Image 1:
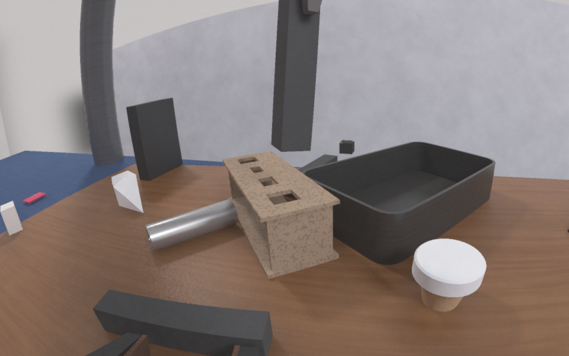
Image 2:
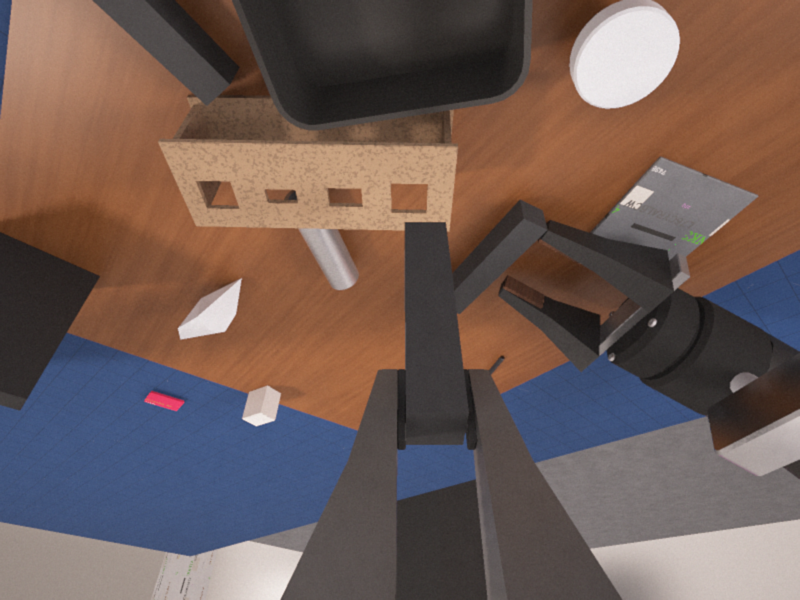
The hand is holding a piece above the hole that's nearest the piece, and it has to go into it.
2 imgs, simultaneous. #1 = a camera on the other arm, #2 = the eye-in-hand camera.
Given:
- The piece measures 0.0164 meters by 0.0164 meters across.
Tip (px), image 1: [290, 147]
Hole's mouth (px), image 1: [282, 196]
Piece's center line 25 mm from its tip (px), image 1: [293, 101]
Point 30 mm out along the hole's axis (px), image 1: [278, 147]
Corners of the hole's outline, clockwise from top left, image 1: [265, 194], [290, 189], [301, 198], [274, 204]
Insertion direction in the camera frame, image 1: [0.07, 0.94, 0.34]
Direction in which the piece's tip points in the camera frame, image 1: [-0.05, 0.94, 0.33]
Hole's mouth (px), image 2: [409, 198]
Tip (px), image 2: [424, 238]
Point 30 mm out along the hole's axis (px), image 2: [407, 244]
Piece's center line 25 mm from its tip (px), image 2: [426, 278]
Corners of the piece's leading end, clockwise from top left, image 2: [404, 221], [446, 221], [443, 254], [404, 254]
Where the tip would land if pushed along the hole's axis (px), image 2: [424, 191]
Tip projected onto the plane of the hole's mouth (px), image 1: [293, 199]
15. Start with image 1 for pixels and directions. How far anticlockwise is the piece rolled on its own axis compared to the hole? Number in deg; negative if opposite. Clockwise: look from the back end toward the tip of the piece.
0
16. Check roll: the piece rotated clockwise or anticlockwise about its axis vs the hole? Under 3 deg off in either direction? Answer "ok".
ok
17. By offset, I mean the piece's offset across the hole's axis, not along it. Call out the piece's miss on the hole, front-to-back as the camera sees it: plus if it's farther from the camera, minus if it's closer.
-5.2 mm
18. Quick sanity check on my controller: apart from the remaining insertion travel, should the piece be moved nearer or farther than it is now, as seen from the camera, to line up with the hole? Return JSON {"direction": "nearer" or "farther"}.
{"direction": "farther"}
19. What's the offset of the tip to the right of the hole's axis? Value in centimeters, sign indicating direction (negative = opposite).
0.62
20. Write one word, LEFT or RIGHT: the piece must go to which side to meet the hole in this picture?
LEFT
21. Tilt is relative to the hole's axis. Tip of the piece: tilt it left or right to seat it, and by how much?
Right by 7°
